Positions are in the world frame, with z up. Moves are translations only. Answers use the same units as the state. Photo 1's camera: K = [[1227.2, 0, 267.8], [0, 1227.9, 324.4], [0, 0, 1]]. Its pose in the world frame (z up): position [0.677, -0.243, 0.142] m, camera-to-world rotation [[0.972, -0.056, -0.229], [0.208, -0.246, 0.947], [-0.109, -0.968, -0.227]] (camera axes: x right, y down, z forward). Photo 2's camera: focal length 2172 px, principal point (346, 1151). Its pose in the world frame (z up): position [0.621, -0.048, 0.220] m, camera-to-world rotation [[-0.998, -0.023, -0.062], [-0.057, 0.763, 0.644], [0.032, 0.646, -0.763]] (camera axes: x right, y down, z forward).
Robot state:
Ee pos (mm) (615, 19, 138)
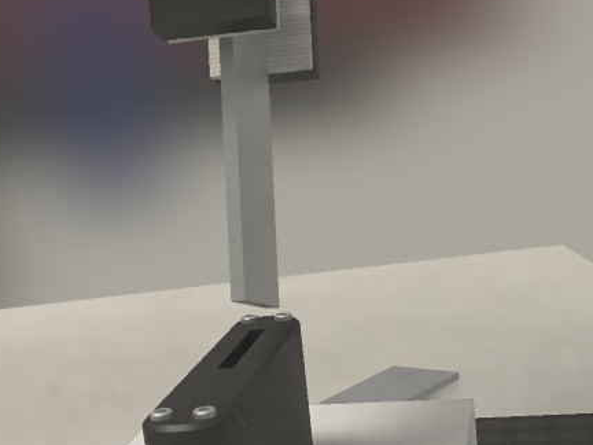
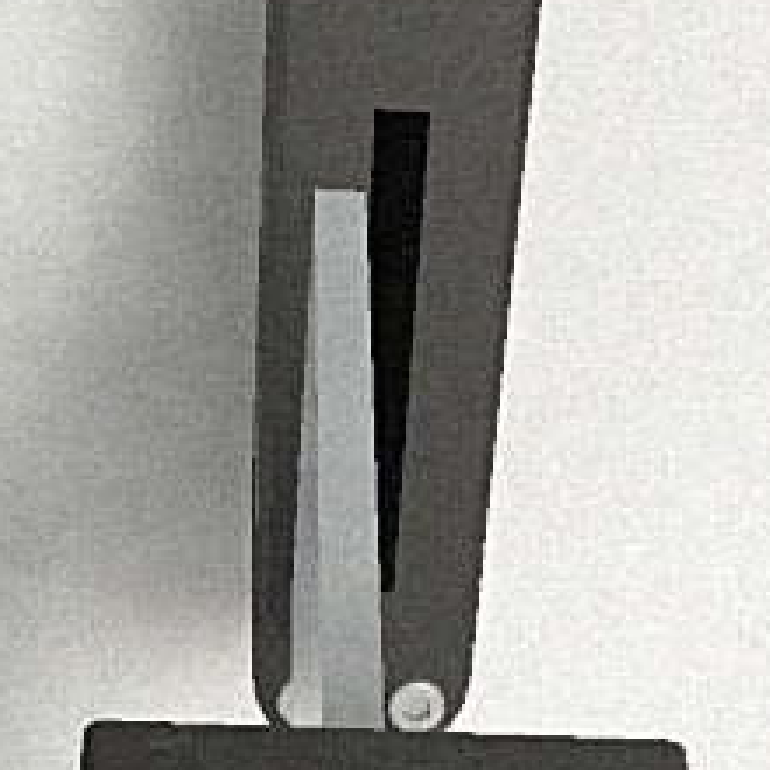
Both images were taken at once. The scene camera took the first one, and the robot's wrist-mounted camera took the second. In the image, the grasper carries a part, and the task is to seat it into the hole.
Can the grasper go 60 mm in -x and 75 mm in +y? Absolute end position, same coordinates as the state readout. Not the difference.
(555, 94, 138)
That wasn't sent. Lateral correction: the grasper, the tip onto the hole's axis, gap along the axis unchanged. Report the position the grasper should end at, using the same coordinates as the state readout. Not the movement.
(611, 19, 138)
